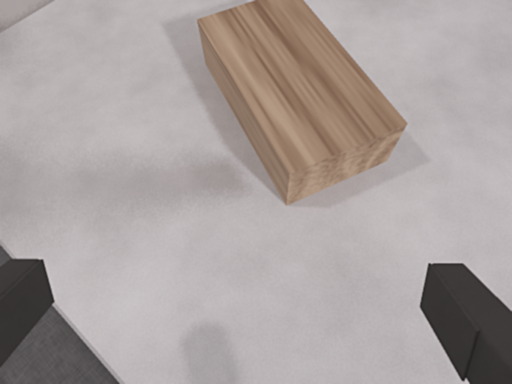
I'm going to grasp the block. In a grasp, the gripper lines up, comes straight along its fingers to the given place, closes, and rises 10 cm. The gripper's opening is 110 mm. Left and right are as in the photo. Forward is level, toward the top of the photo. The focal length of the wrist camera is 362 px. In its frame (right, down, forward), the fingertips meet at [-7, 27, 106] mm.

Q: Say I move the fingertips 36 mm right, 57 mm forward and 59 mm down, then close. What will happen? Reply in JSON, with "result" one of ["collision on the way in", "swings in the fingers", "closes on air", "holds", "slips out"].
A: {"result": "slips out"}
